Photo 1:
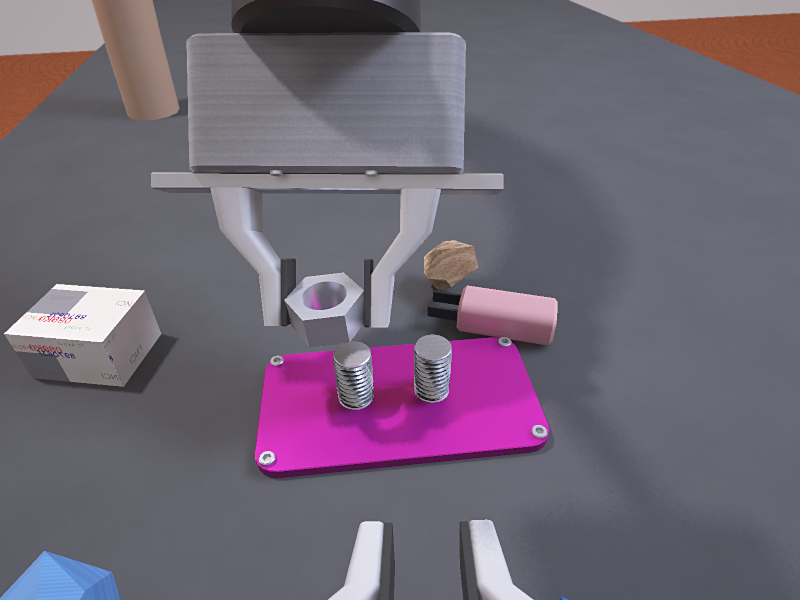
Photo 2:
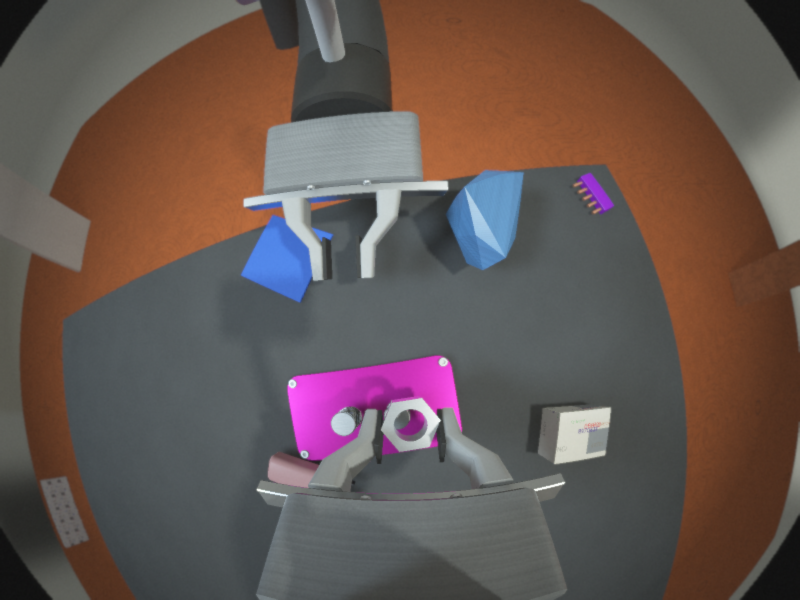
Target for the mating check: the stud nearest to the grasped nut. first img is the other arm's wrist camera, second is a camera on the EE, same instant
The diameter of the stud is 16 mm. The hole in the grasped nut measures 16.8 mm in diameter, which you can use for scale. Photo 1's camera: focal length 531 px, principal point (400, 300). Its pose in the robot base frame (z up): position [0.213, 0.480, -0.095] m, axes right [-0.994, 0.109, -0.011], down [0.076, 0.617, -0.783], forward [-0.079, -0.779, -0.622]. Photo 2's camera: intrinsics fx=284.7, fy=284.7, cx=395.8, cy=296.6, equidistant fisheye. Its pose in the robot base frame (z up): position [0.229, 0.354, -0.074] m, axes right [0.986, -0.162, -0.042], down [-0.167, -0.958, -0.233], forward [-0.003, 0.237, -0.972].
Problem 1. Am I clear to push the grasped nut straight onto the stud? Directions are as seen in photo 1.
Not yet. Tilt the grasped nut's back end 4° to the right, pivoting on its leading end. Move the grasped nut 7.4 mm to the right. Then push it straight on.
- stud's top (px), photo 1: (352, 353)
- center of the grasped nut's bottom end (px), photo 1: (330, 322)
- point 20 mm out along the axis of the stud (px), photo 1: (348, 315)
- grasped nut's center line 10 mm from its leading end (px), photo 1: (325, 302)
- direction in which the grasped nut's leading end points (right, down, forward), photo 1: [0.08, 0.77, 0.64]
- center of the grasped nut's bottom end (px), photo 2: (408, 420)
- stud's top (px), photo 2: (396, 417)
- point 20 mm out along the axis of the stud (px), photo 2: (395, 424)
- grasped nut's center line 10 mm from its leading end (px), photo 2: (410, 424)
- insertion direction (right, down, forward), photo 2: [0.04, 0.23, 0.97]
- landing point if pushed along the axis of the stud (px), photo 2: (408, 415)
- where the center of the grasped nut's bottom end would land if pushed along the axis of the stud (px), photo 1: (334, 355)
